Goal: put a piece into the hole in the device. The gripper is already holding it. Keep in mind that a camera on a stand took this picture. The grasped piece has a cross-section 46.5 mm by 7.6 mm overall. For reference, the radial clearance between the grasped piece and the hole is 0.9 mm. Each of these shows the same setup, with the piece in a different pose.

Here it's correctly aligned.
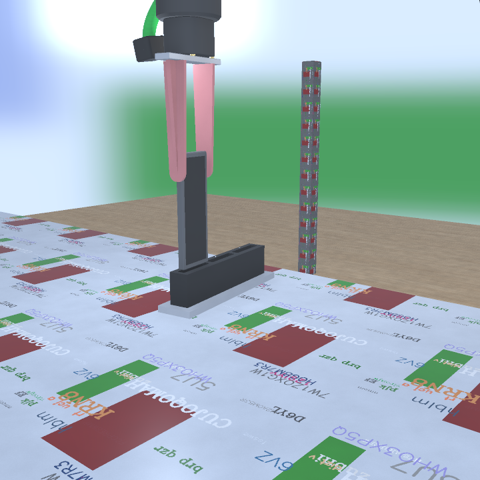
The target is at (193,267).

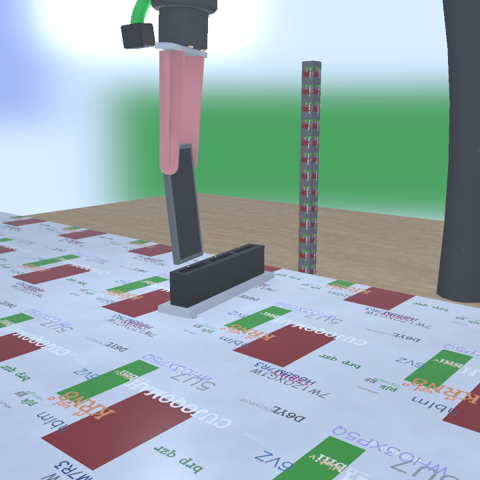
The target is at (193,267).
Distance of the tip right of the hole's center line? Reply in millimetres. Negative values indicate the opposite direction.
-5.2
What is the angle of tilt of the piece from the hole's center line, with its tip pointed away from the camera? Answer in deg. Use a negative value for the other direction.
-1
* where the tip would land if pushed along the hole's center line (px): (189,269)
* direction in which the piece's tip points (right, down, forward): [0.09, 0.98, 0.19]

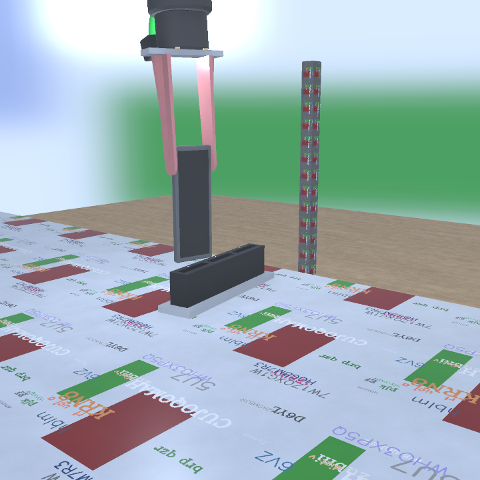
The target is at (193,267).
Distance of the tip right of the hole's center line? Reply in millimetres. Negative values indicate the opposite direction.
-0.2
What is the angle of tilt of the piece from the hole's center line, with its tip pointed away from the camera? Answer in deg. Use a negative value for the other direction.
0
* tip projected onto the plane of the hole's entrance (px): (193,267)
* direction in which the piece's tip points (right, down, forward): [0.00, 0.98, 0.21]

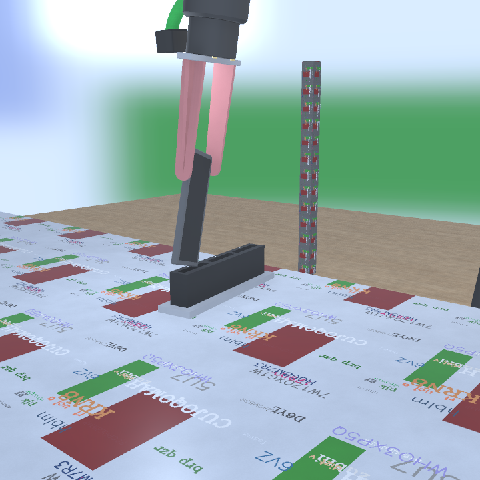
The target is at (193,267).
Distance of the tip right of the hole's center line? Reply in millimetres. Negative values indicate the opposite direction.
-10.2
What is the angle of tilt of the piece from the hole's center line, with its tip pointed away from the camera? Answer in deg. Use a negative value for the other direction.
-14
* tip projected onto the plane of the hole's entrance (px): (184,271)
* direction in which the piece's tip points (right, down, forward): [-0.13, 0.99, -0.05]

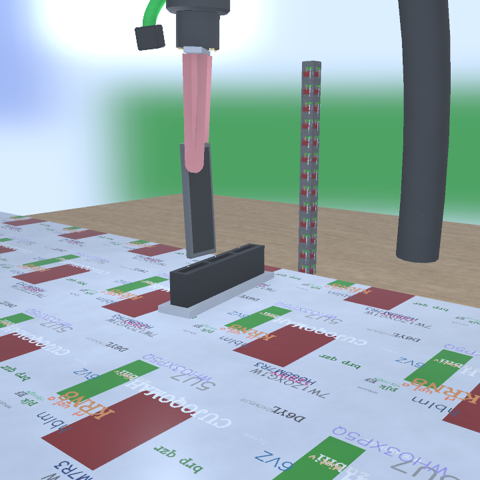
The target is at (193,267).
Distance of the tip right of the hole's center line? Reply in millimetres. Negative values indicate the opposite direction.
+9.2
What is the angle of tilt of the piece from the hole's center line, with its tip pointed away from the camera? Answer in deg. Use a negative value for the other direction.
-5
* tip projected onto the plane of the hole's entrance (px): (201,264)
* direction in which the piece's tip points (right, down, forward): [0.05, 0.99, 0.13]

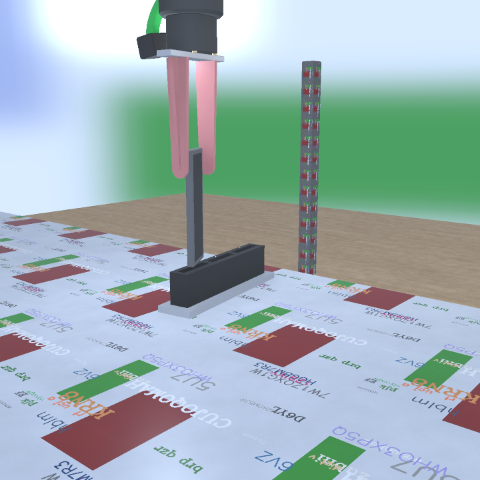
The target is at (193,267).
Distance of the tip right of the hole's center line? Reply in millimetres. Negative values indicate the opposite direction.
+2.3
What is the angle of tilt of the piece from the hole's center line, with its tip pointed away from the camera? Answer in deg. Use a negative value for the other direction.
0
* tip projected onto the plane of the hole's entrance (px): (195,266)
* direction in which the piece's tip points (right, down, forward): [0.00, 0.98, 0.21]

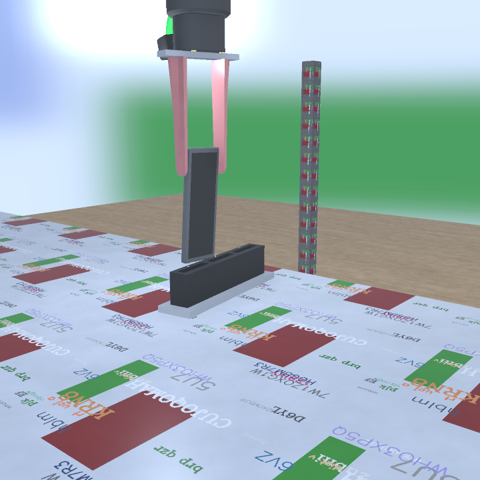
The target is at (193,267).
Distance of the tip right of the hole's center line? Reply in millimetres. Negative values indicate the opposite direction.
+5.0
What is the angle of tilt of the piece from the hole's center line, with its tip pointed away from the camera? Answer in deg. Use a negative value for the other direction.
+1
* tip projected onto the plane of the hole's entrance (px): (198,265)
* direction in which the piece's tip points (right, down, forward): [-0.05, 0.97, 0.22]

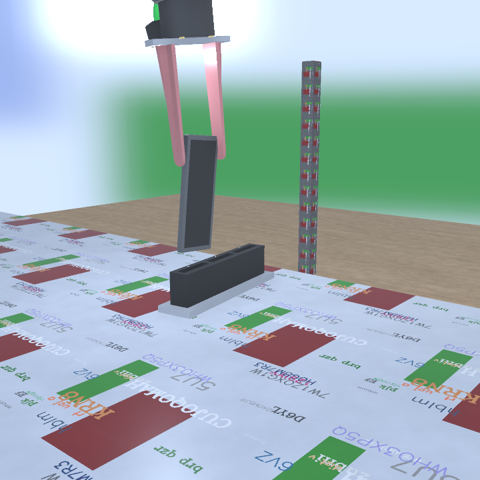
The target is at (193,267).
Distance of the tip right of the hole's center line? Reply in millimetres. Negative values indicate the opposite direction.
+0.9
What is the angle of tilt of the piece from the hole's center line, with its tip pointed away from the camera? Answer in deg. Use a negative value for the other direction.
-1
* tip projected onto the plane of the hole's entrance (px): (194,267)
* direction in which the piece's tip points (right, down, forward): [-0.08, 0.98, 0.19]
